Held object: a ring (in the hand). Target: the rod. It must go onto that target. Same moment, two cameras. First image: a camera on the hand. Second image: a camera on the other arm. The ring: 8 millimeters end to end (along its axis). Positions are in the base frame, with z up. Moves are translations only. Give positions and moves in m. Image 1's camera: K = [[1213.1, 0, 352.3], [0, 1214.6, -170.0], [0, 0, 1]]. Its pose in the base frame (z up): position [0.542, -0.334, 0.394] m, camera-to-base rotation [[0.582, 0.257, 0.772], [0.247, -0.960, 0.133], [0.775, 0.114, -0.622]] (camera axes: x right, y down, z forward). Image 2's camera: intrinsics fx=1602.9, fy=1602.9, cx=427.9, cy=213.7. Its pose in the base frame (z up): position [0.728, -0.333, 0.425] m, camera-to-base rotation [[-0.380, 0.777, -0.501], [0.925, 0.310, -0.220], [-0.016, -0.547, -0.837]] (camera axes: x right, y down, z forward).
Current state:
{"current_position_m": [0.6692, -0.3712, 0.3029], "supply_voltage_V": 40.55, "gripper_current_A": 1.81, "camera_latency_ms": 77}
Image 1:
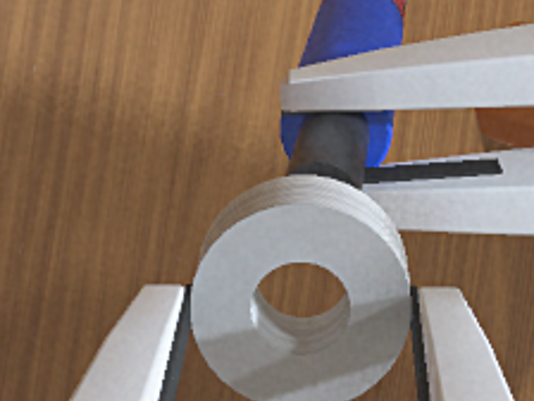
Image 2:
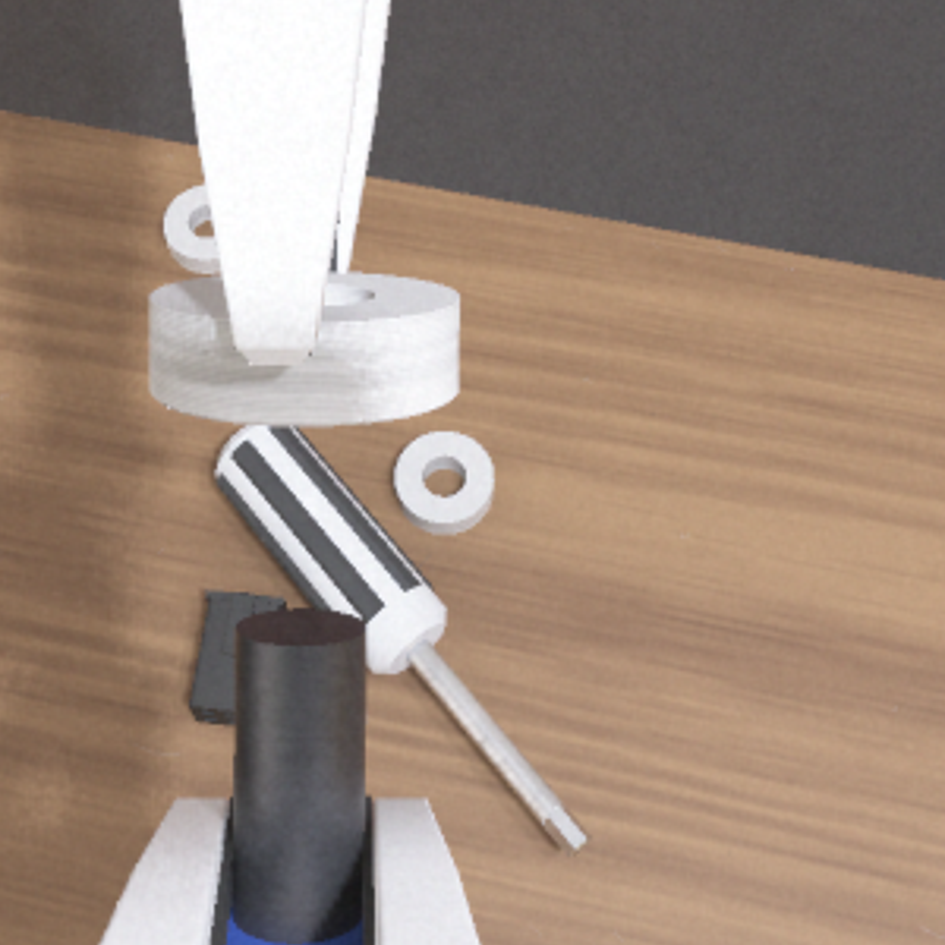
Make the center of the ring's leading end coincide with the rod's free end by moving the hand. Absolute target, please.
[0.6853, -0.3652, 0.2909]
